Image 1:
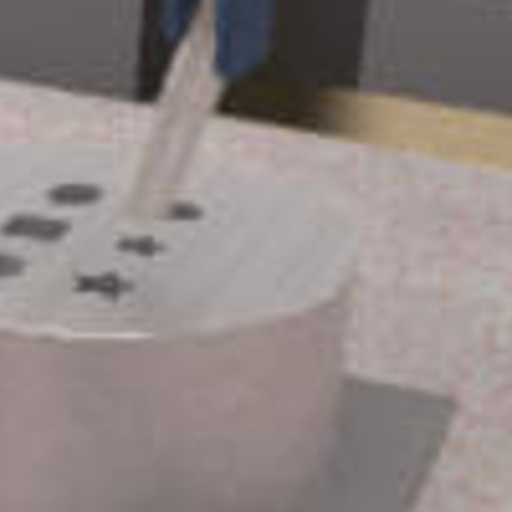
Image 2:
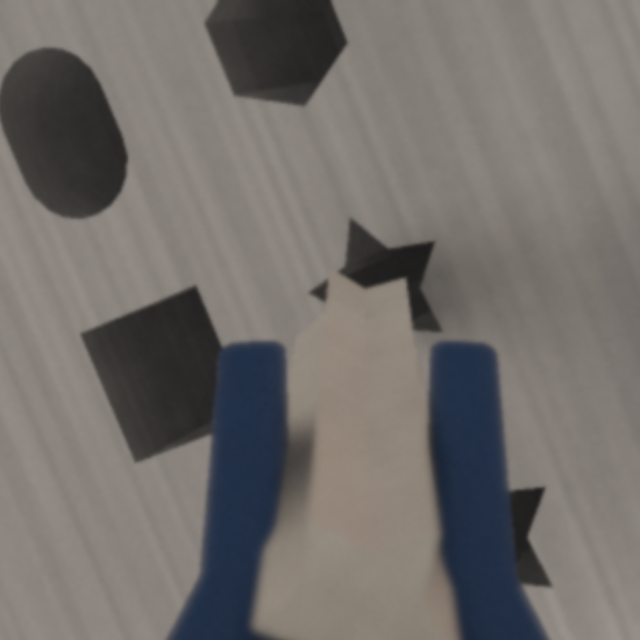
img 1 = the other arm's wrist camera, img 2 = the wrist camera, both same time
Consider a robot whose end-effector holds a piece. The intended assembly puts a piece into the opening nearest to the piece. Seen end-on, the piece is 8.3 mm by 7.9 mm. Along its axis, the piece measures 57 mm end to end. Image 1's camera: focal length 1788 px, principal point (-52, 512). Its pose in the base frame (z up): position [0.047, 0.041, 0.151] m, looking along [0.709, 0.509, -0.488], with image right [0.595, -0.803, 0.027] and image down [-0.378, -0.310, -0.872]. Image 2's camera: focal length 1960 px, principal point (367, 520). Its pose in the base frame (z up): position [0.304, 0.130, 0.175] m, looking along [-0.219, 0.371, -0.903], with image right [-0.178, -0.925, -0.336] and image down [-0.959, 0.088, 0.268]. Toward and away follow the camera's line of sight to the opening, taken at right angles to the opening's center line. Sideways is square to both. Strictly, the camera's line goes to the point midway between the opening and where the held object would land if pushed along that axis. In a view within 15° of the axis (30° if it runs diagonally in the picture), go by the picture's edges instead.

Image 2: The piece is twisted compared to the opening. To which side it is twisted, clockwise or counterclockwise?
Counterclockwise
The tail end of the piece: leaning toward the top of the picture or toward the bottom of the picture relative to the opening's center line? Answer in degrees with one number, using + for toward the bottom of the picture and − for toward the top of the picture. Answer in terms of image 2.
10
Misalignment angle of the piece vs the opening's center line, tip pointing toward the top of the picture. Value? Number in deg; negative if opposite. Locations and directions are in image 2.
10
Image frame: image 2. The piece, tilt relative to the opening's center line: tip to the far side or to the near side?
Far side
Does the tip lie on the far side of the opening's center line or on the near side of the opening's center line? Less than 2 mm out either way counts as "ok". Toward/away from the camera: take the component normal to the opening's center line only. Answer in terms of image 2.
ok
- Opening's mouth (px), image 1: (140, 245)
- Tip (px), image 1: (141, 212)
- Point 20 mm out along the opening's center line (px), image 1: (150, 126)
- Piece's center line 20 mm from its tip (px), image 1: (183, 107)
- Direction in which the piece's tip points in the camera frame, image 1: [-0.25, 0.69, 0.68]
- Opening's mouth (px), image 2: (379, 289)
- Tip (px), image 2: (360, 324)
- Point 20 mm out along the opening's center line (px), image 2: (270, 343)
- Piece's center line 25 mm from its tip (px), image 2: (360, 413)
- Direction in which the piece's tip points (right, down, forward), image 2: [0.00, -0.29, 0.96]
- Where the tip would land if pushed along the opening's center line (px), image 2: (390, 308)
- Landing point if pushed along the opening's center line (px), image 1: (138, 249)
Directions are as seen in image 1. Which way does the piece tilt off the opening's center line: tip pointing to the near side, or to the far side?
Far side
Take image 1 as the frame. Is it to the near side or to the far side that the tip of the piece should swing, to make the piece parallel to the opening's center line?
Near side
